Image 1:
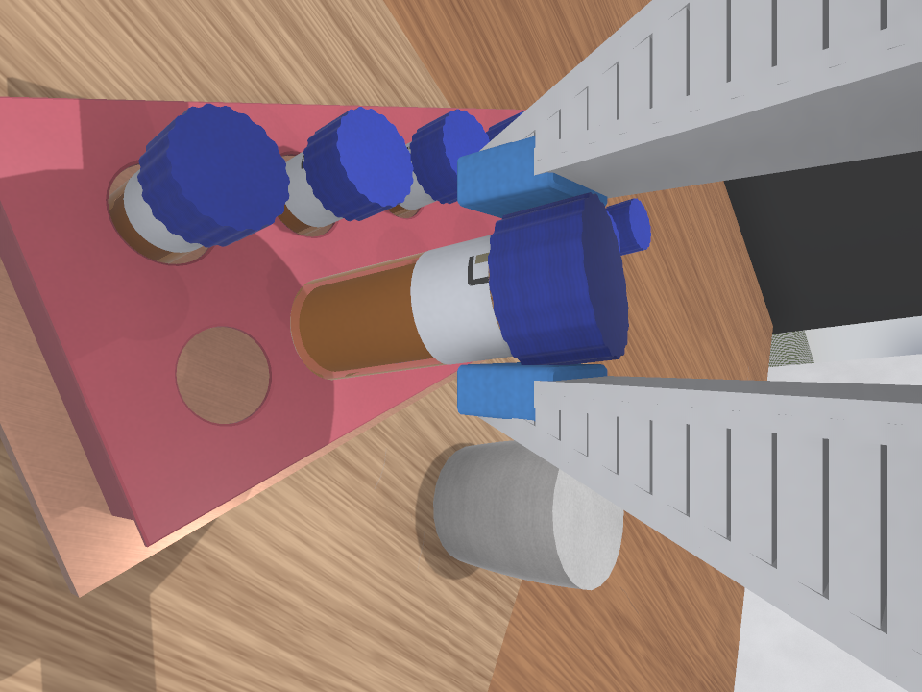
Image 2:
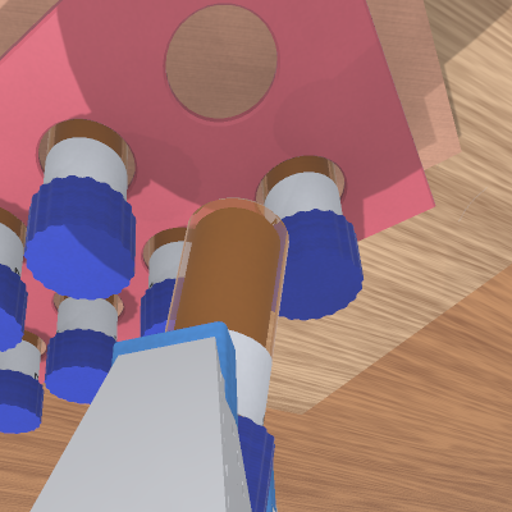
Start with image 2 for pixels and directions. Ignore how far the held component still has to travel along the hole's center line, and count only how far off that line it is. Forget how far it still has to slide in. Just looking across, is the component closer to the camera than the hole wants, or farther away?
farther away

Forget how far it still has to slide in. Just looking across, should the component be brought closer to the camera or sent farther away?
closer

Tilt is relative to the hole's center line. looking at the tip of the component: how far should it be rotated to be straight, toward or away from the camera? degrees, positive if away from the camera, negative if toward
+3°

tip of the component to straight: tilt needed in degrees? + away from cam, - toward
+3°

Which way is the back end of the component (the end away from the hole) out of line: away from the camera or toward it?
Away from the camera

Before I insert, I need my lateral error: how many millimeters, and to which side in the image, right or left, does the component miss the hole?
1.0 mm, right

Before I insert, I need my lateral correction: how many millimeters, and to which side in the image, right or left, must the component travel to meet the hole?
1.0 mm, left

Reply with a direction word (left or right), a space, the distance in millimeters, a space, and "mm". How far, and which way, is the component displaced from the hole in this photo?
right 1.0 mm

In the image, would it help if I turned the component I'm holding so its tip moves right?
No
